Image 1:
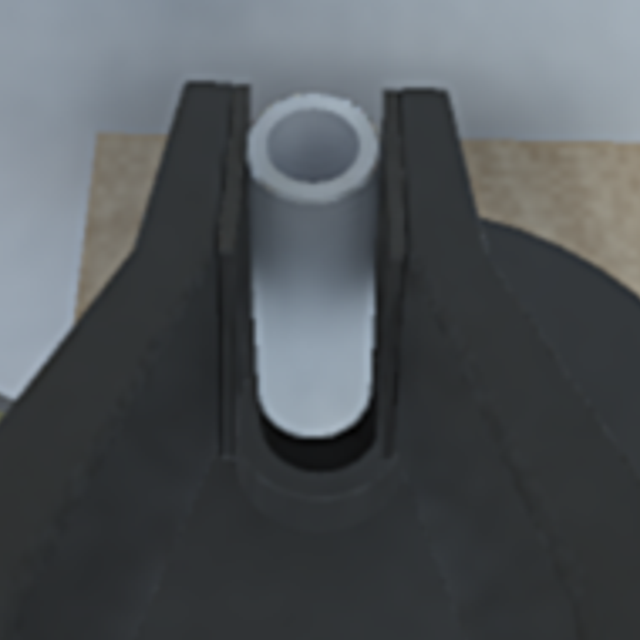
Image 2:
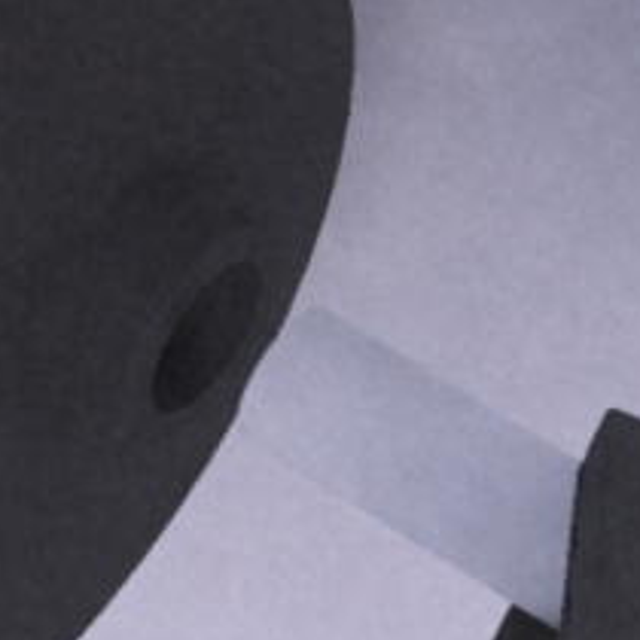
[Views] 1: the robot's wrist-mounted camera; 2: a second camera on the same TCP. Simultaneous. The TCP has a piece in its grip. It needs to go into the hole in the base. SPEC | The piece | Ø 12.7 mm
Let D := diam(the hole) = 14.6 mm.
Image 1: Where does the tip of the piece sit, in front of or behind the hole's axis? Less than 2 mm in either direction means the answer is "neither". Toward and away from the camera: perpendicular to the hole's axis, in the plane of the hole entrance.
neither
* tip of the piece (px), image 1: (314, 386)
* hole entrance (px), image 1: (320, 417)
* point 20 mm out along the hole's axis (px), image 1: (321, 332)
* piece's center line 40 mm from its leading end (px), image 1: (313, 190)
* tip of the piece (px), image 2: (284, 373)
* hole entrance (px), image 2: (207, 338)
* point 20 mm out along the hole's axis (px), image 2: (412, 461)
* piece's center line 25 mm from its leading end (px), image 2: (542, 528)
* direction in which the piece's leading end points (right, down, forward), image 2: [-0.86, -0.51, 0.07]
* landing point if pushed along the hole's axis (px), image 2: (212, 329)
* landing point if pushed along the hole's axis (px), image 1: (314, 415)
